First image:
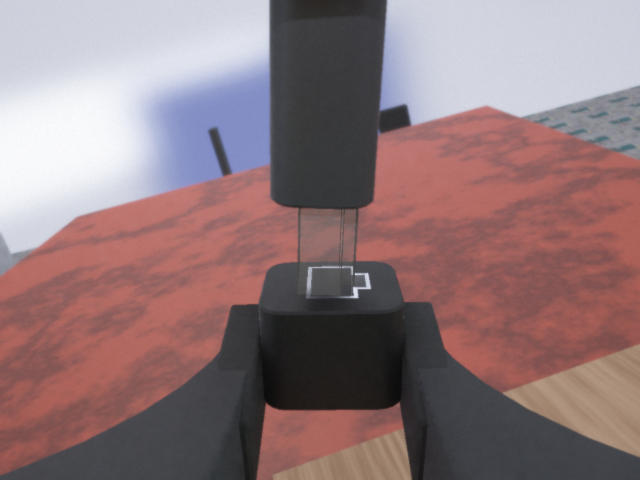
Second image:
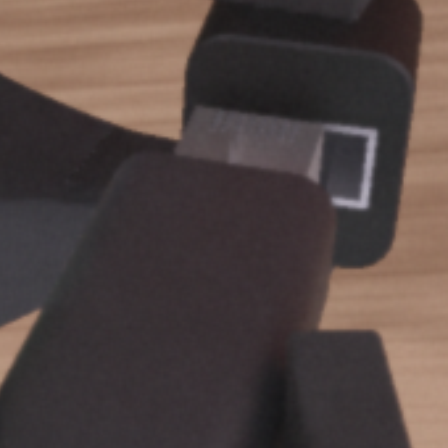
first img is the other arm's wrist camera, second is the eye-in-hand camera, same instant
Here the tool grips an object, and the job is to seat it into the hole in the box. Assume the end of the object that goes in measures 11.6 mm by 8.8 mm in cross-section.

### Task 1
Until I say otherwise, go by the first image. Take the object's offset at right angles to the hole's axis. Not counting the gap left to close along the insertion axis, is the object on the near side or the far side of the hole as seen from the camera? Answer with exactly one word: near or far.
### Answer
near
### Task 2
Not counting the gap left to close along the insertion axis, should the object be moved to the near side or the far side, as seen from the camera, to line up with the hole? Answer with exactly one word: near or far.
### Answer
far
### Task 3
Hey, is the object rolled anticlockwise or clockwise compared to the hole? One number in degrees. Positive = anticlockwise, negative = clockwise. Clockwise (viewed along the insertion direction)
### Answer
0
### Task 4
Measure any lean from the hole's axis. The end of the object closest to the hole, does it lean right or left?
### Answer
It leans left.
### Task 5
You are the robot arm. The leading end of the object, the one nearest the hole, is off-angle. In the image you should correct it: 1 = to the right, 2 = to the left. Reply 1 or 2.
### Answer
1
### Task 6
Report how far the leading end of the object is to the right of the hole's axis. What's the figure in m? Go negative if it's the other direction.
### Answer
-0.0021
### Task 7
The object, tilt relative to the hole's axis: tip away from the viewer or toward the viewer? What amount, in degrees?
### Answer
Away, 3°
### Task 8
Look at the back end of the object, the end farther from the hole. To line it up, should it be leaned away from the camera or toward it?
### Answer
Away
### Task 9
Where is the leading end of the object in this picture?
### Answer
(319, 279)
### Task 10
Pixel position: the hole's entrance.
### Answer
(331, 281)
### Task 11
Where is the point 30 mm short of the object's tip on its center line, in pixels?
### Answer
(325, 87)
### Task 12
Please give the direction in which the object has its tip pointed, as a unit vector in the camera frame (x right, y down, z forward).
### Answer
[-0.03, 0.92, 0.39]
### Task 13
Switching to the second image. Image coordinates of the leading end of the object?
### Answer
(258, 146)
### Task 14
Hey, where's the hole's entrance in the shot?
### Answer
(300, 160)
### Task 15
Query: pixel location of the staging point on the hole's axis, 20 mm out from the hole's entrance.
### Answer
(272, 273)
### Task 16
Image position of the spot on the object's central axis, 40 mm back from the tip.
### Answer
(144, 427)
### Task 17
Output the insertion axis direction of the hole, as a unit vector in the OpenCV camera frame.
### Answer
[0.21, -0.46, 0.86]
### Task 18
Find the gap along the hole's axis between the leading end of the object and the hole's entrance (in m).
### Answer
0.0021 m
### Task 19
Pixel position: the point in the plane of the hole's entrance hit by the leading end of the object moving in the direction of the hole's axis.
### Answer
(261, 135)
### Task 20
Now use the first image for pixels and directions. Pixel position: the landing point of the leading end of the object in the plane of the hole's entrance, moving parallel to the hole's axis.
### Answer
(319, 291)
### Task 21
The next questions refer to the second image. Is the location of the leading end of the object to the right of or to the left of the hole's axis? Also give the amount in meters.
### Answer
Left, 0.0041 m
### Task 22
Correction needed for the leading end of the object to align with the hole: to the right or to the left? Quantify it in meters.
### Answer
Right, 0.0041 m
